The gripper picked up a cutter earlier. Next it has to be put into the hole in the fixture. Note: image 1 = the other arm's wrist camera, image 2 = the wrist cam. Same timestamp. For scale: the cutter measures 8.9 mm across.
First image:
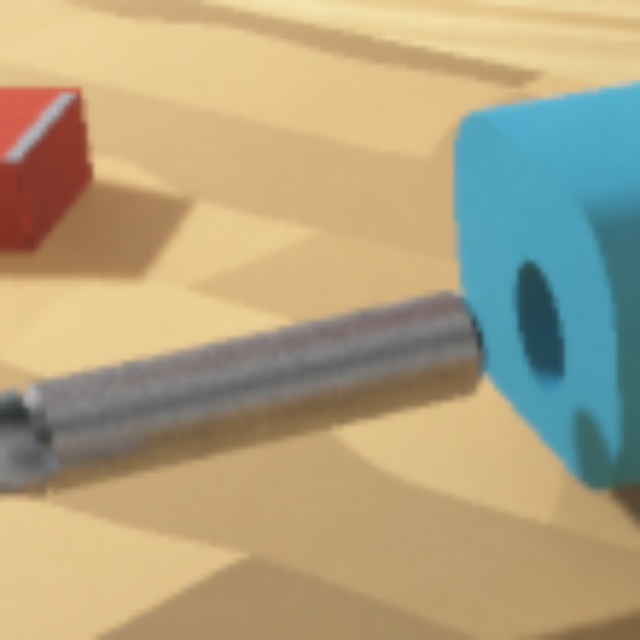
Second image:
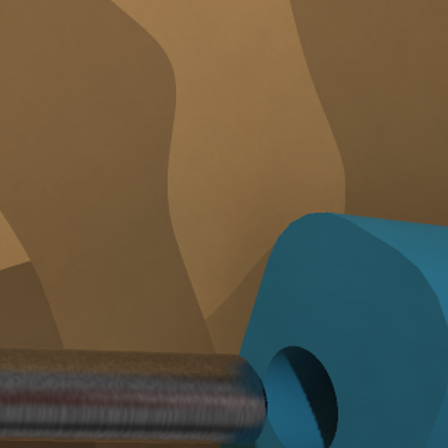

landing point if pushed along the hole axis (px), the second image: [299, 402]
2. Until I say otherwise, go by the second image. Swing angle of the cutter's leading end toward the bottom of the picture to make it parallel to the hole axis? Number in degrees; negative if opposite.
3
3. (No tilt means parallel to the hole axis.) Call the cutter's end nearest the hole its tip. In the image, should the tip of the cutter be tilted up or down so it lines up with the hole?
down
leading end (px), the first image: [468, 341]
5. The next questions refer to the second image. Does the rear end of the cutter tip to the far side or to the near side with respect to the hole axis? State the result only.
far side
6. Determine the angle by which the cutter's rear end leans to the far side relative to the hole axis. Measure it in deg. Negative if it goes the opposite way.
2
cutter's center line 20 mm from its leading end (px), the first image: [240, 393]
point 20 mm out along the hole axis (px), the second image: [126, 387]
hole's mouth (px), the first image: [539, 328]
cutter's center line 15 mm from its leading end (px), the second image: [113, 395]
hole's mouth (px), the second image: [298, 401]
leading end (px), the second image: [246, 398]
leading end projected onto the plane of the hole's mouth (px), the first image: [539, 326]
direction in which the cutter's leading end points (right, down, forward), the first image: [0.91, -0.26, 0.31]
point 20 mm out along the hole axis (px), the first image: [310, 373]
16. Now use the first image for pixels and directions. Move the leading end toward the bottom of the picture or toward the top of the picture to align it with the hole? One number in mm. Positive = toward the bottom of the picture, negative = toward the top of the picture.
0
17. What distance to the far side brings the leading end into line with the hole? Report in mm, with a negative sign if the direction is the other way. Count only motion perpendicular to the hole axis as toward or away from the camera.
0
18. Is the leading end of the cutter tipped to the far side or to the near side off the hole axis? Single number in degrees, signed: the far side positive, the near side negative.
3
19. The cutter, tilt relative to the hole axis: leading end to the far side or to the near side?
far side
